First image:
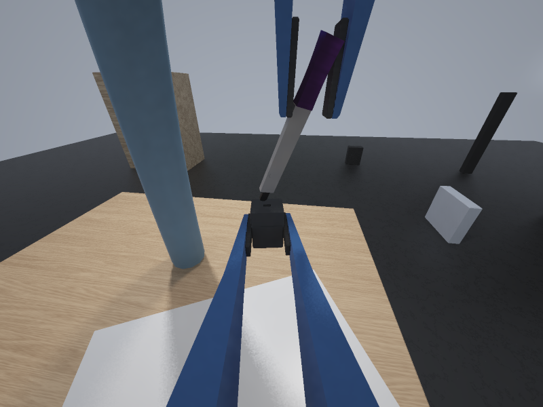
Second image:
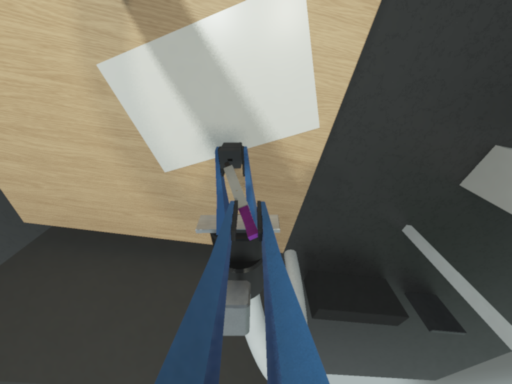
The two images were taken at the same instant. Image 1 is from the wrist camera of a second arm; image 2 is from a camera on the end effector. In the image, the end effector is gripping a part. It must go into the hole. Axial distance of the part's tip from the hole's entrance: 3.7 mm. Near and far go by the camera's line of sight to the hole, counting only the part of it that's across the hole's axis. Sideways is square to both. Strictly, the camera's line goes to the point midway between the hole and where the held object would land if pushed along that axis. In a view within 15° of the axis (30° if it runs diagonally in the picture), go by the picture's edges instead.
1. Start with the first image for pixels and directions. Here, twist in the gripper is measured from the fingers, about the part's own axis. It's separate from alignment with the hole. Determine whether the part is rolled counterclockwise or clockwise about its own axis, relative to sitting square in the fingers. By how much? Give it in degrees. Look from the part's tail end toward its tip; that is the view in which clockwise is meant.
Can't tell exactly from this view: probably between 18 deg clockwise and 32 deg counterclockwise. I'd look again from closer, or from another side.
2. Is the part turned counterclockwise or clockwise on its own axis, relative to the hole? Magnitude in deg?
Can't tell exactly from this view: probably between 5 deg counterclockwise and 56 deg counterclockwise. A closer look or another angle would help.
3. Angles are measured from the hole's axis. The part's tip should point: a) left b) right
b
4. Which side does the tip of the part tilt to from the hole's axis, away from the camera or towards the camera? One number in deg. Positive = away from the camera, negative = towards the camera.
+16
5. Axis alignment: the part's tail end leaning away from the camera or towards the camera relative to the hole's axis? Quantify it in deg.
Towards, 16 deg
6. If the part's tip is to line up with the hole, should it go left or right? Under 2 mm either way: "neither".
Right
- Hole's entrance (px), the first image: [266, 205]
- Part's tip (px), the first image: [262, 200]
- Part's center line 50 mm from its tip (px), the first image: [304, 102]
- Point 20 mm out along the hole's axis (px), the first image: [266, 169]
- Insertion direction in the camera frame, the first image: [0.01, 0.87, 0.49]
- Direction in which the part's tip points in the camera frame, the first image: [-0.33, 0.68, 0.66]
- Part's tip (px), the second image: [226, 162]
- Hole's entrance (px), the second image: [229, 159]
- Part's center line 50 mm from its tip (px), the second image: [244, 210]
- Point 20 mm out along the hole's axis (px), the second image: [226, 170]
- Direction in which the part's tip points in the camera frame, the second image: [-0.32, -0.69, 0.65]
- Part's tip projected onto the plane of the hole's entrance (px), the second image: [227, 160]
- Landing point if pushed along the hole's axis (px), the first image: [262, 206]
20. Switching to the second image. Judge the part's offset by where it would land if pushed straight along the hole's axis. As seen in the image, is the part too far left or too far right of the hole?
Too far left
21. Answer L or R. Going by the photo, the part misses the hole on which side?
L
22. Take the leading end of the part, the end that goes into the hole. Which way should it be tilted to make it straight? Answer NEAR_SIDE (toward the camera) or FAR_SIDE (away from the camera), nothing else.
FAR_SIDE
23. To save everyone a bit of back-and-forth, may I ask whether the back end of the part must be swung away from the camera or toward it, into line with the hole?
Toward
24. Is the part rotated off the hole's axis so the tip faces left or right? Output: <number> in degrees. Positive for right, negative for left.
-24
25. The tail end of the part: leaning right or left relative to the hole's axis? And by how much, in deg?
Right, 24 deg
